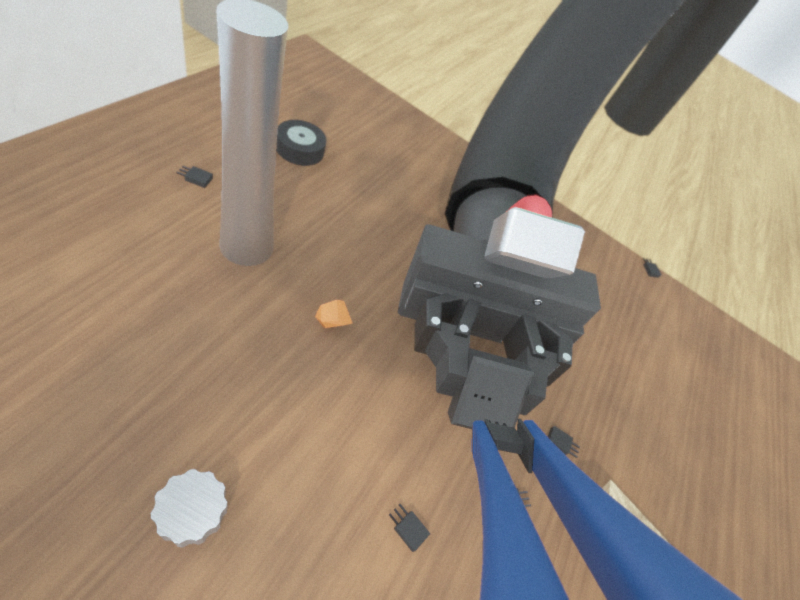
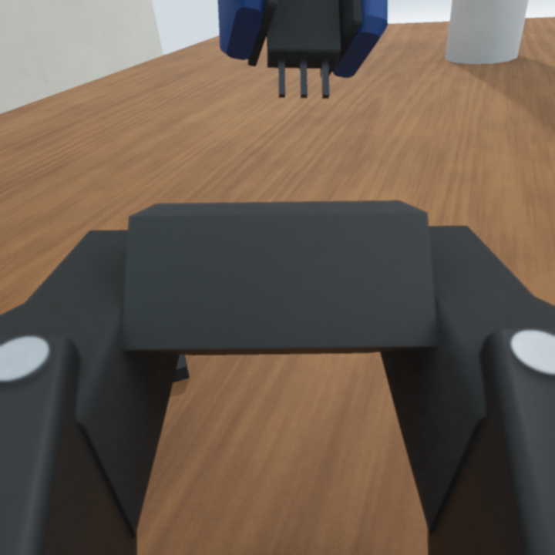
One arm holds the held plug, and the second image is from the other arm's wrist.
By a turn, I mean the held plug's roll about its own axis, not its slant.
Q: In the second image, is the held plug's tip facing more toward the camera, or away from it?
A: toward

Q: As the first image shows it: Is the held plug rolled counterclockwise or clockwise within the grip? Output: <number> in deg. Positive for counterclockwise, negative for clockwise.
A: -13
